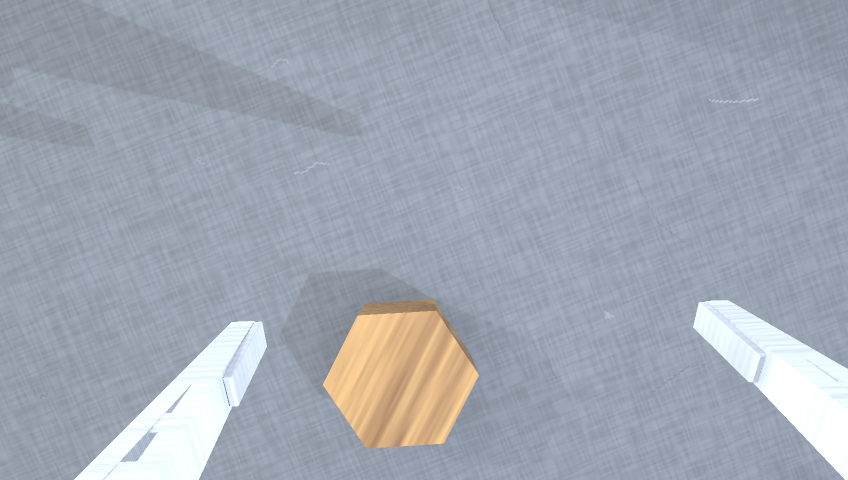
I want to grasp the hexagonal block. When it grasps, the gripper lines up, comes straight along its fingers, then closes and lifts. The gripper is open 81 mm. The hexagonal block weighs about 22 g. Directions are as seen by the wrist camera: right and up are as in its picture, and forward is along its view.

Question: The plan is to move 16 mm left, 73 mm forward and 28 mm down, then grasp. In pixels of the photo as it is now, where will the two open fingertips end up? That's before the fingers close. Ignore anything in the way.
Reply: (291, 372) and (524, 361)

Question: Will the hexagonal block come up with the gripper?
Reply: Yes.
